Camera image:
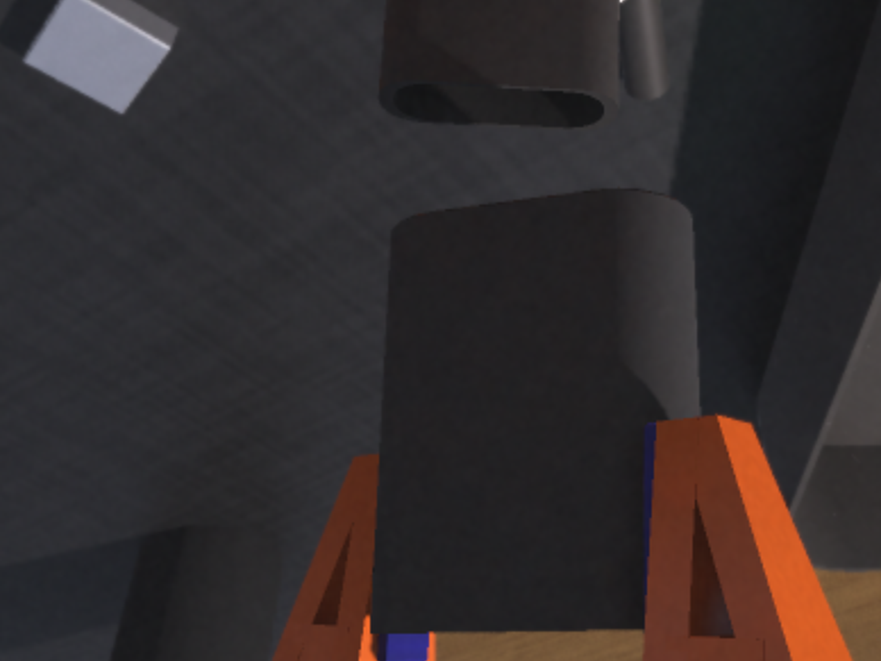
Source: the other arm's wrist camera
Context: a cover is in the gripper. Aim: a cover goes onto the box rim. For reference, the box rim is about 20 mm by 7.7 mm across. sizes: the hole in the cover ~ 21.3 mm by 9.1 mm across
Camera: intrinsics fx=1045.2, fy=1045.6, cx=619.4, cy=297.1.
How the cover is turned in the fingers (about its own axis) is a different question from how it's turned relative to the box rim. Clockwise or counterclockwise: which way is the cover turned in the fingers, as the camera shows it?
clockwise
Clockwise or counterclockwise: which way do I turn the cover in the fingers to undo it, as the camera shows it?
counterclockwise
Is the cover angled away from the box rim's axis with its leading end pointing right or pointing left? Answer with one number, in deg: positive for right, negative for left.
-1
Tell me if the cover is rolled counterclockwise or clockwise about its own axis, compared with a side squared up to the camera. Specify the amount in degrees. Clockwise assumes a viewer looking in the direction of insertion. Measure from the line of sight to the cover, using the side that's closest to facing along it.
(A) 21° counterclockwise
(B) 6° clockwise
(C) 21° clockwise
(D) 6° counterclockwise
A
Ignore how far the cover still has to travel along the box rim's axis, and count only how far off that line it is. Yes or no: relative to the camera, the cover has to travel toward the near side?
No
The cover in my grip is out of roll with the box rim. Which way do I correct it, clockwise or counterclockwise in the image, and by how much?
Clockwise, by 23°.
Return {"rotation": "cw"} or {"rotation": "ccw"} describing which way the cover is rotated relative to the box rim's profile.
{"rotation": "ccw"}
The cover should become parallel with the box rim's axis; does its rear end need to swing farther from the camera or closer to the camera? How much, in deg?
1° farther
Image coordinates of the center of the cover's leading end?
(539, 227)
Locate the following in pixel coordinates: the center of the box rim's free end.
(499, 106)
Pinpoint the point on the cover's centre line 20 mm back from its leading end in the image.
(538, 480)
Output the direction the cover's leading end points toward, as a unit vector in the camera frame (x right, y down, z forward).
[-0.02, -0.95, 0.30]
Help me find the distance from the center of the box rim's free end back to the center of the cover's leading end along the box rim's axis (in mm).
11
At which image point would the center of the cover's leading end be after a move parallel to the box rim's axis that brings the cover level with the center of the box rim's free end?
(543, 99)
